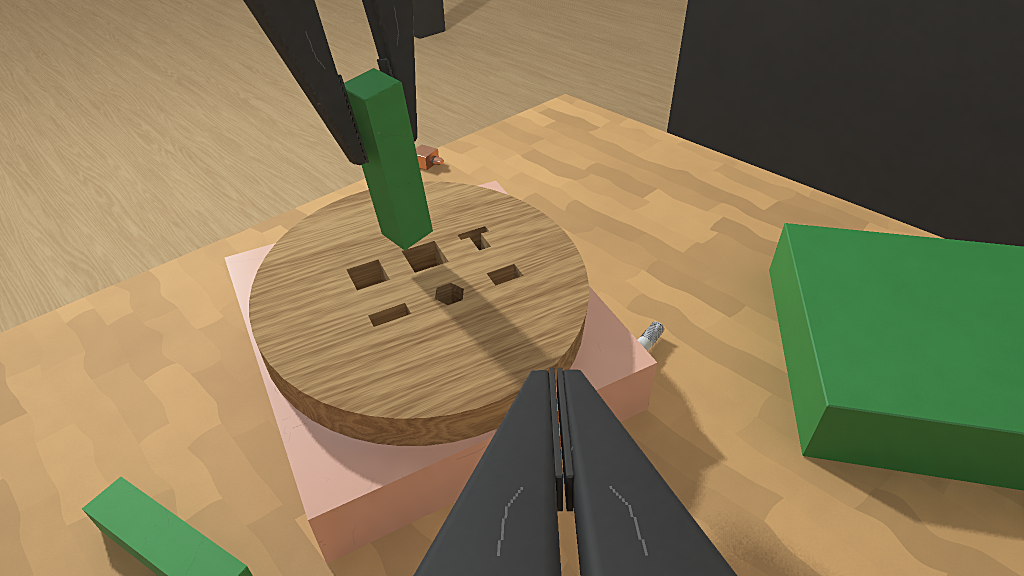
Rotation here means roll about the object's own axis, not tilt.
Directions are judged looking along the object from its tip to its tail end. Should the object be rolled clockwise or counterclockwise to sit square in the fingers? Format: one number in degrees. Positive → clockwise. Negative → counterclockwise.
0
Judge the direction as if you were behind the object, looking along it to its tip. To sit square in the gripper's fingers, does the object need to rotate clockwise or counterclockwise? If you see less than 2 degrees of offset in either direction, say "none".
none
